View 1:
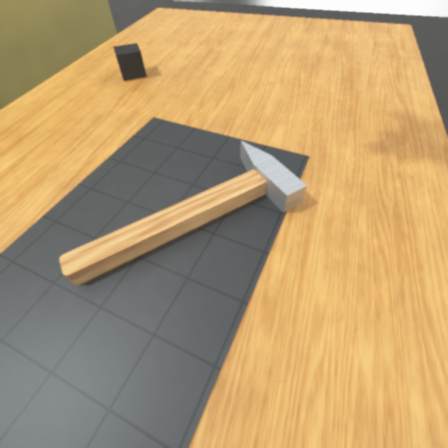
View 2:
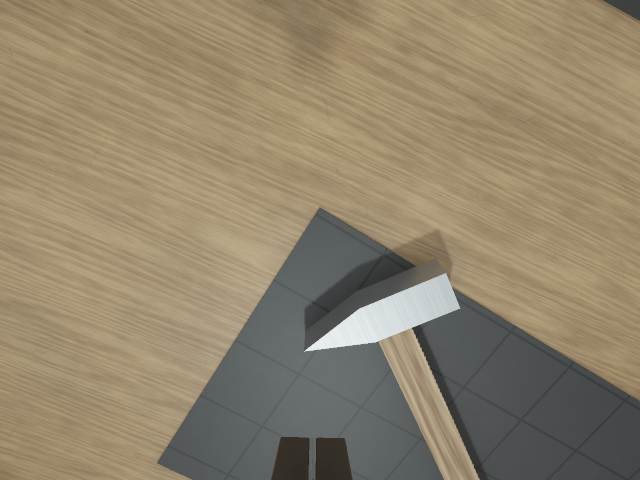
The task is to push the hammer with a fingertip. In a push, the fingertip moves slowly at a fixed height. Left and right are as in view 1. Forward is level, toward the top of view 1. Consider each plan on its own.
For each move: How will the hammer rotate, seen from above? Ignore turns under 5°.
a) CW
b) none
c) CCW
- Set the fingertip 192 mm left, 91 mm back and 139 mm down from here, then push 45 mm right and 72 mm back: c
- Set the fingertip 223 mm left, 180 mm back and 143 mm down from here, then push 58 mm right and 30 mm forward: b
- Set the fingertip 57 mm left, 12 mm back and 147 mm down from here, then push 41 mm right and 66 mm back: c
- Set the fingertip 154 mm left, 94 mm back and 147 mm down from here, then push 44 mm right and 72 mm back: c
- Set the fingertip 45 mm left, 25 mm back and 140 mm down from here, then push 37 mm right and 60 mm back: c
